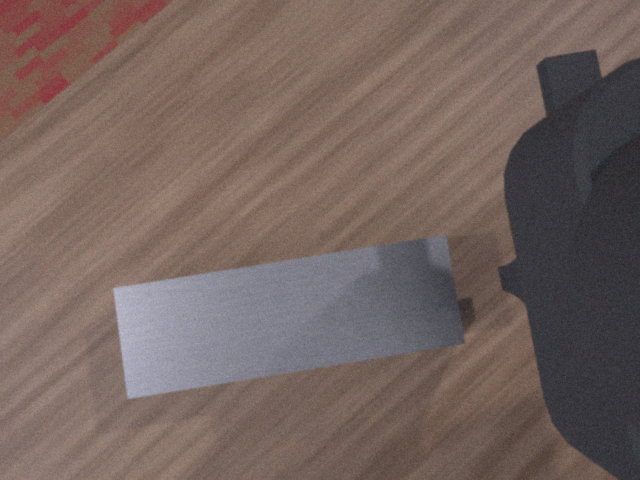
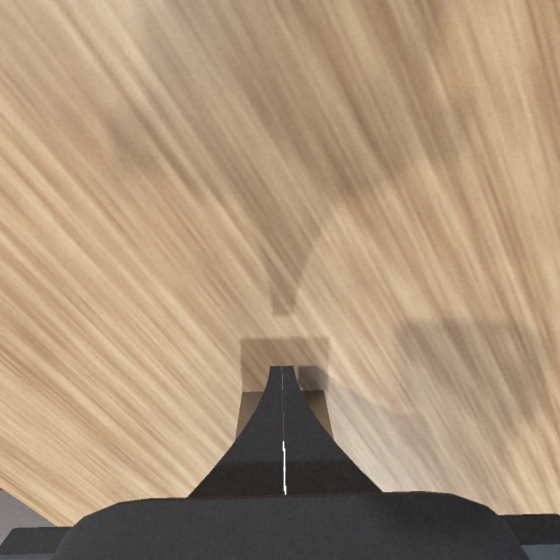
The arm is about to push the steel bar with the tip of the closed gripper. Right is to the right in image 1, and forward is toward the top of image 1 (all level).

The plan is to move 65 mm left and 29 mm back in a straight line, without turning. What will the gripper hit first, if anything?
The steel bar
